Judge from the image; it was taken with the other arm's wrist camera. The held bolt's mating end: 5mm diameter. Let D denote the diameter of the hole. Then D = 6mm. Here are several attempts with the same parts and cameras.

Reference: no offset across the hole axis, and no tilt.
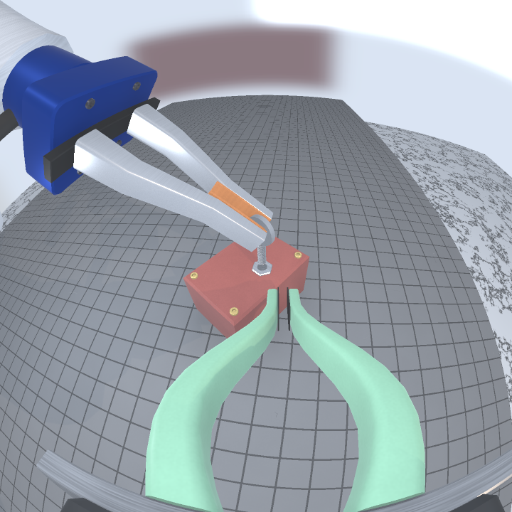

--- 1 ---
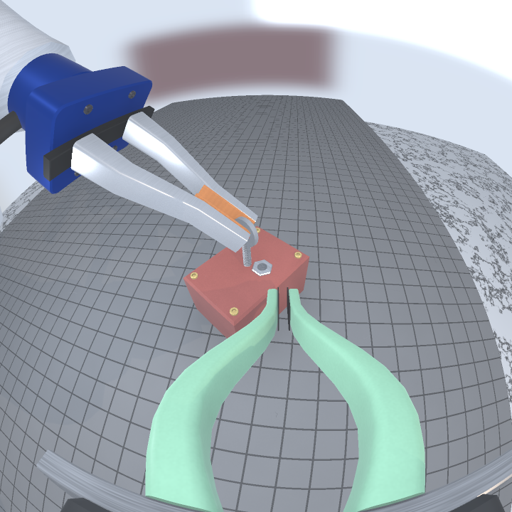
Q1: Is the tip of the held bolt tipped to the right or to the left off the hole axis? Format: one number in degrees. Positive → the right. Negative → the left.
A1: -1
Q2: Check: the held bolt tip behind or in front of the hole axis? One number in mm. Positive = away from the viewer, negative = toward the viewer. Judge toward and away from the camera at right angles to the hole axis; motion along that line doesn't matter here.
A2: 2.1
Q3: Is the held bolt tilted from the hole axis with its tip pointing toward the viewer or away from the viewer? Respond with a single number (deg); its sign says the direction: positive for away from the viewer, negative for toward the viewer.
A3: -3
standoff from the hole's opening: 1.0 mm

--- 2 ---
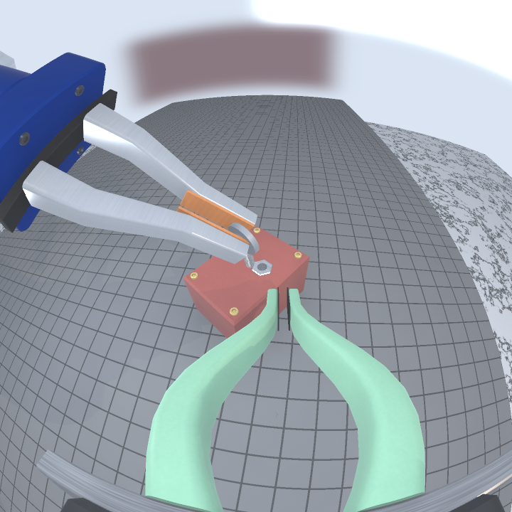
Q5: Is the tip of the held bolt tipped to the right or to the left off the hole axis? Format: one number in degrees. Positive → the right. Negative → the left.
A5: 4
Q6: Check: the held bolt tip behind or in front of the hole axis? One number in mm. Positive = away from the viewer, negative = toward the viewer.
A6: -7.3
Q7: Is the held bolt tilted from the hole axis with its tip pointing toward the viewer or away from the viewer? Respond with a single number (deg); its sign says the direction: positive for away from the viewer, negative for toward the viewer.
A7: 13
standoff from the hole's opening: 11.6 mm

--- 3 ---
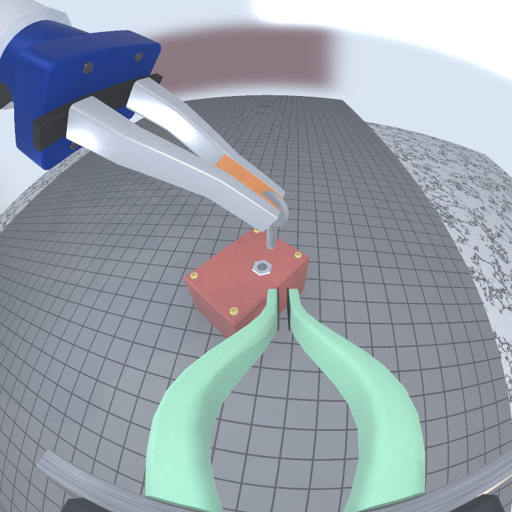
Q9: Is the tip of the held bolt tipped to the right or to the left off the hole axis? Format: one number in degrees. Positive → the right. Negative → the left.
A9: -2
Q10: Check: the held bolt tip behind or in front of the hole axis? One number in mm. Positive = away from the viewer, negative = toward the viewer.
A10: -2.9
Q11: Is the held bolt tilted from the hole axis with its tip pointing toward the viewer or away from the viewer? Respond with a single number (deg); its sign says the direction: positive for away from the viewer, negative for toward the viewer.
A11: 1
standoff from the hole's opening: 20.2 mm

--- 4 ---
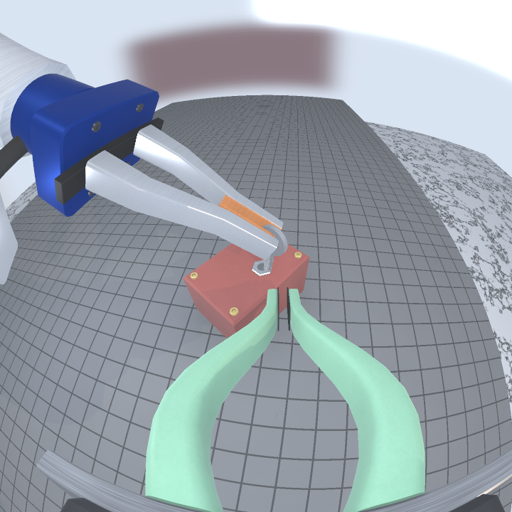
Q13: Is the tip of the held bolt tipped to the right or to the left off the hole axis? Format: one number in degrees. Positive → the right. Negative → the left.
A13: -7
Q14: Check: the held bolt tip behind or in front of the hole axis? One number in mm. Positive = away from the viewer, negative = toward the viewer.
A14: -1.4
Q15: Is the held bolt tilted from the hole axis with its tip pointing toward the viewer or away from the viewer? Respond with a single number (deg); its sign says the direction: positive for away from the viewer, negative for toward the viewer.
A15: 4
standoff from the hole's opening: 0.5 mm

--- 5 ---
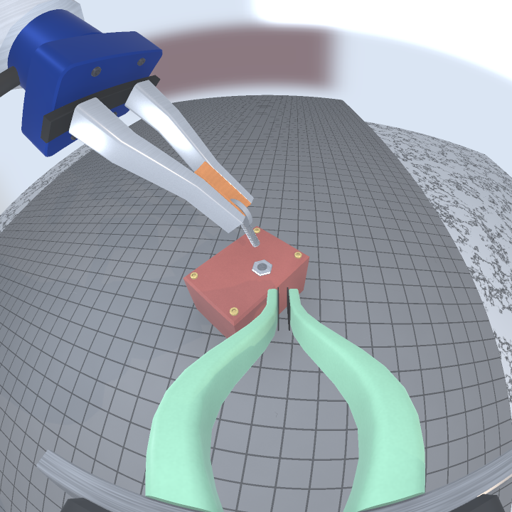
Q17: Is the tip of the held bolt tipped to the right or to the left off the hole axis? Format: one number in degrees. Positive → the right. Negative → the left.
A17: 20
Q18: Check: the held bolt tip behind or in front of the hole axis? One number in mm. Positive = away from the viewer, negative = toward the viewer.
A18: 9.8
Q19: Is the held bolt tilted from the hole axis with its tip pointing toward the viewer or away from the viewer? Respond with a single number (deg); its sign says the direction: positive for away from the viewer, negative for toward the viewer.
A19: -4
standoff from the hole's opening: 9.6 mm

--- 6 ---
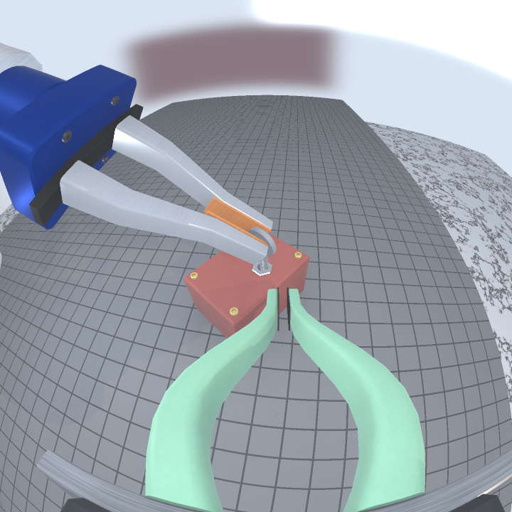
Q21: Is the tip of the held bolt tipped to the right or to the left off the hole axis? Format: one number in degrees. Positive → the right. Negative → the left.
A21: 2
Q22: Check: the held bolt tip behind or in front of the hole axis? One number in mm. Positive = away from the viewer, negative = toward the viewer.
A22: -1.0
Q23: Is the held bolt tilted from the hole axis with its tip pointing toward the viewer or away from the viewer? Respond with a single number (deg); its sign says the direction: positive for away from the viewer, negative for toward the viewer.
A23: 8
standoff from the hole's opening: 0.5 mm

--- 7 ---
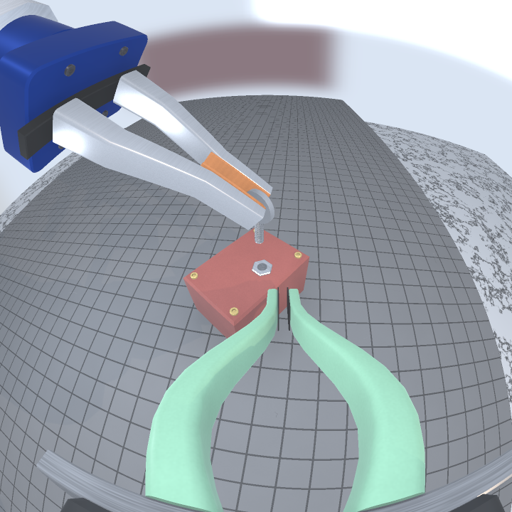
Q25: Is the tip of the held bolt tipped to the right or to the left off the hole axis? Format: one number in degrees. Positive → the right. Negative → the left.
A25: -1
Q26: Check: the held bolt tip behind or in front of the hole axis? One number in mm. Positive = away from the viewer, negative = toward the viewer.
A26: 0.9
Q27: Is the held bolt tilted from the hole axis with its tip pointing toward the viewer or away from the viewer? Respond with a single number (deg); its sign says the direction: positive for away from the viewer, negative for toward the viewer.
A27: 6
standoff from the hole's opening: 20.8 mm
